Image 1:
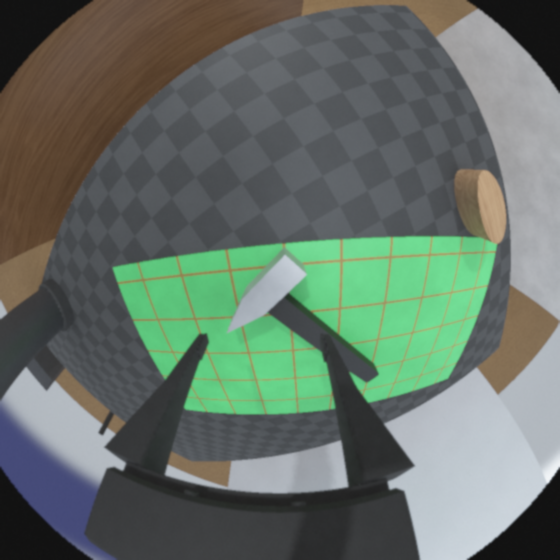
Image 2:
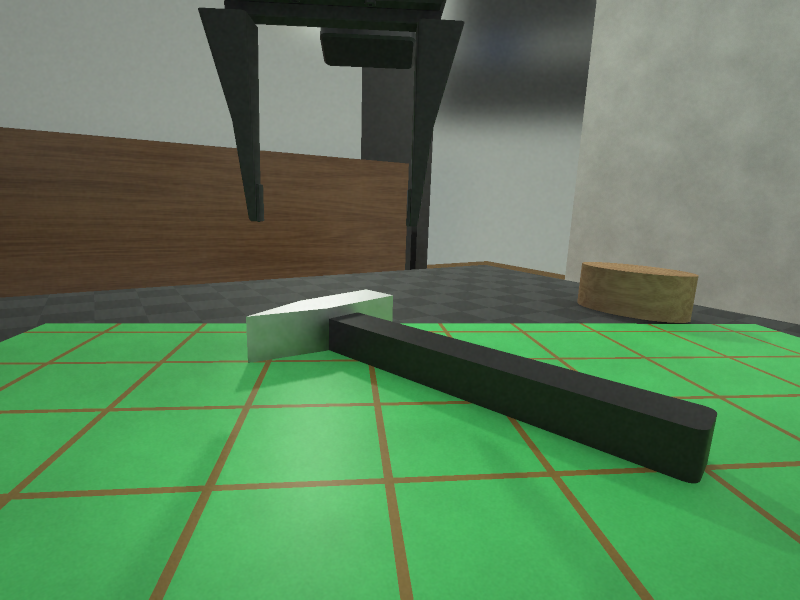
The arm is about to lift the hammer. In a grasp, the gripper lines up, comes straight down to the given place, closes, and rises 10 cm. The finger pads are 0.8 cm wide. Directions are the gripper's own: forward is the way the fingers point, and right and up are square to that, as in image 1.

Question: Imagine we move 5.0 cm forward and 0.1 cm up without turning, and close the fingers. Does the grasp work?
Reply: Yes.

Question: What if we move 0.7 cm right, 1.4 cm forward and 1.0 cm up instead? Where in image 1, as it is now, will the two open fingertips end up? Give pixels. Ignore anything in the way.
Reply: (220, 314) and (327, 314)

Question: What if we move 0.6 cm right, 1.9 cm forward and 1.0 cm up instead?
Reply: (220, 310) and (325, 309)

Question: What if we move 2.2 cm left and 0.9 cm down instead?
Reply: (183, 344) and (286, 348)

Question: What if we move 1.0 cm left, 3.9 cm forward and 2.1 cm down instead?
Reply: (214, 327) and (298, 328)
